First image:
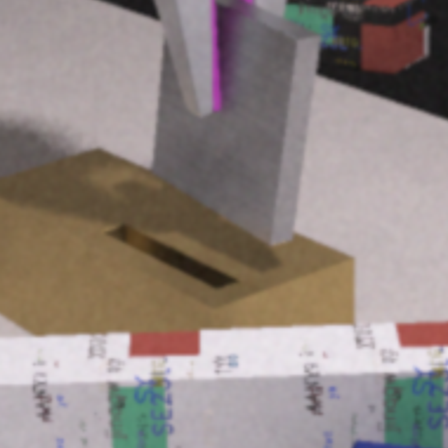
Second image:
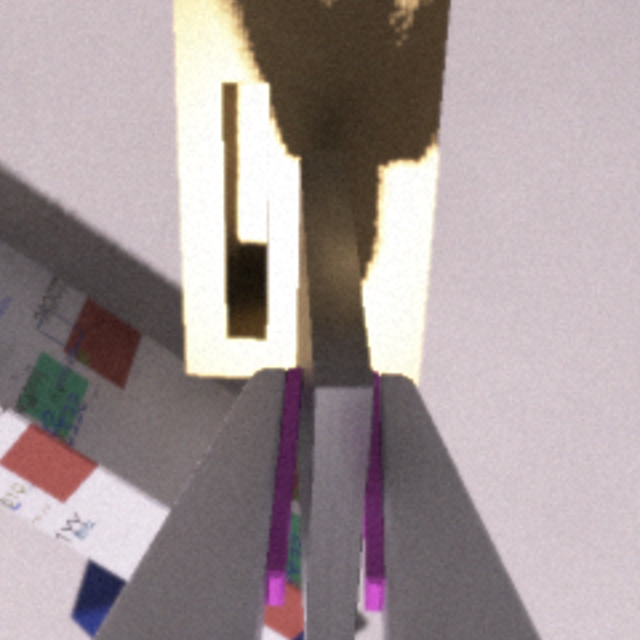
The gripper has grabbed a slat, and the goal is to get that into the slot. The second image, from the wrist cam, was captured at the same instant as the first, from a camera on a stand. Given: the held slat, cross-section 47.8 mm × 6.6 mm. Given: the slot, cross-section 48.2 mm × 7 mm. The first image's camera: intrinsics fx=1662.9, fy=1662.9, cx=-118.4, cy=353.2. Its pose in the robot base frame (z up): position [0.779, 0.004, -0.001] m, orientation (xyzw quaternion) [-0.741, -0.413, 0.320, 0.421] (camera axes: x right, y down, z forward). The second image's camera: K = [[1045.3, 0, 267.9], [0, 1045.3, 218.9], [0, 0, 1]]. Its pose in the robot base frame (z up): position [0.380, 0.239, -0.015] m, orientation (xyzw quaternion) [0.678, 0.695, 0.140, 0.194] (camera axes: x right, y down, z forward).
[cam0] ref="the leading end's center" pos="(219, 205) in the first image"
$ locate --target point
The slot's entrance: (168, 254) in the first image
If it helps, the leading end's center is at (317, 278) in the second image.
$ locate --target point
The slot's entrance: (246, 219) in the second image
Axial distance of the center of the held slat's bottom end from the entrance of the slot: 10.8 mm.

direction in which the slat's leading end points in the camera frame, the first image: [0.00, 0.87, 0.50]
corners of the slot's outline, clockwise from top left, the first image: (102, 231), (125, 223), (241, 279), (217, 288)
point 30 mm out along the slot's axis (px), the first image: (162, 140)
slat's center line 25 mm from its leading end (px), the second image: (325, 385)
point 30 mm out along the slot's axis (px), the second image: (225, 315)
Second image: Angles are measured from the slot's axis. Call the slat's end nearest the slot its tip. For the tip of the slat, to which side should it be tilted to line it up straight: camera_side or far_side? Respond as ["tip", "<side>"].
["tip", "far_side"]
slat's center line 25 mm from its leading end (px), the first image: (229, 110)
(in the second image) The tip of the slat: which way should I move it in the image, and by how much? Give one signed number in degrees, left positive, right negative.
-6°
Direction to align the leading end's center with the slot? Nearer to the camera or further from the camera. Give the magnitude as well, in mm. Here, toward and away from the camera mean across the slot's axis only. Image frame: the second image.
3 mm nearer
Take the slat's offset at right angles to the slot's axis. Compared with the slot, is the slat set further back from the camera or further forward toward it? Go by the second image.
Further back
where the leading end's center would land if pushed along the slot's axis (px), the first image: (220, 245)
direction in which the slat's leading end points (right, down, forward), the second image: [-0.01, -0.56, 0.83]
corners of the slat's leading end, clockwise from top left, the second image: (299, 149), (343, 149), (332, 387), (294, 387)
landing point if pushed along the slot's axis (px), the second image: (319, 245)
